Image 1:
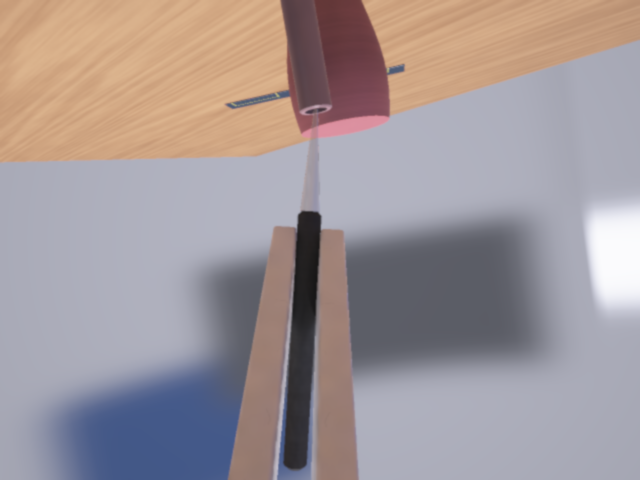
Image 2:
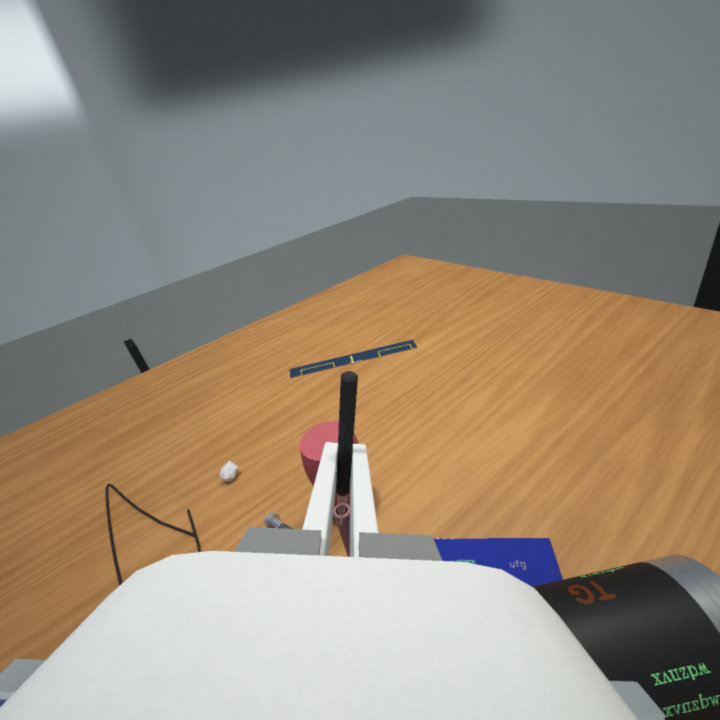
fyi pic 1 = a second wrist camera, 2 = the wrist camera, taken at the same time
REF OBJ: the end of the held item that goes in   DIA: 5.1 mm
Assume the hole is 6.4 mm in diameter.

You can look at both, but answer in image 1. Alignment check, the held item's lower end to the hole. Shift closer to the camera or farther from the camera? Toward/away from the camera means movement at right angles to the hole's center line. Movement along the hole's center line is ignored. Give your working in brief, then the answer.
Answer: Image 1: tip at [316, 109], hole at [316, 110]
Image 2: tip at [340, 524], hole at [341, 510]
Let g be the gap along the axis, d the offset away from image 1's camera, and s the offset to the right in image 1
s ≈ 0.1 mm
In image 1 it looks -0.4 mm out along the axis: 0.98 g + 0.21 d = -0.4
In image 2 it looks -6.3 mm out along the axis: 0.62 g + 0.76 d + 0.2 s = -6.3
Solving: g = 1.7 mm, d = -9.7 mm
Final answer: farther
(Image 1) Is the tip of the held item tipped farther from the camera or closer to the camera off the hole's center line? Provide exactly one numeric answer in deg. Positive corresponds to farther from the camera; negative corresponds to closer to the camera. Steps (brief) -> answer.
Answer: If it were straight, the held item would be seen about 78° from end-on
It's seen about 75° from end-on
Its rear end leans 78 - 75 = 3° closer to the camera, so its tip points farther from the camera
Final answer: 3
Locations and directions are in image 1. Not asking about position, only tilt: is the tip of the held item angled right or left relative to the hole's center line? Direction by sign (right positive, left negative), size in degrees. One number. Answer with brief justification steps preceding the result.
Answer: Tip at [316, 109]
50 mm back along its center line: [304, 303]
If it were straight, that would be at [348, 298]
The difference has a component of 43.6 px left
At about 3.83 px/mm, that's 43.6 / 3.83 = 11.4 mm
Its rear end leans asin(11.4 / 50) = 13° that way, so its tip points right
Final answer: 13
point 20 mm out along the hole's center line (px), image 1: [328, 182]
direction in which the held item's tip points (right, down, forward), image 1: [0.06, -1.00, -0.01]
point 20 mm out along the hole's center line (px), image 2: [333, 484]
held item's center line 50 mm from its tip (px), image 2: [344, 456]
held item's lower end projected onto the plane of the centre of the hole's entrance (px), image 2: [341, 526]
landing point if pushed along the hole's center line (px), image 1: [314, 102]
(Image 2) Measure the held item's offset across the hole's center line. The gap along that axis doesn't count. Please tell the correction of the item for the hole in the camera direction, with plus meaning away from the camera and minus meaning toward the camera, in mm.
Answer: +9.3 mm
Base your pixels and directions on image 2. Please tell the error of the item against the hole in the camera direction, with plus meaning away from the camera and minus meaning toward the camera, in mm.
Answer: -9.3 mm
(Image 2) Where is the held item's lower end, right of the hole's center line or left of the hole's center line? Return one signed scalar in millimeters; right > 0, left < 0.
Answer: -2.6
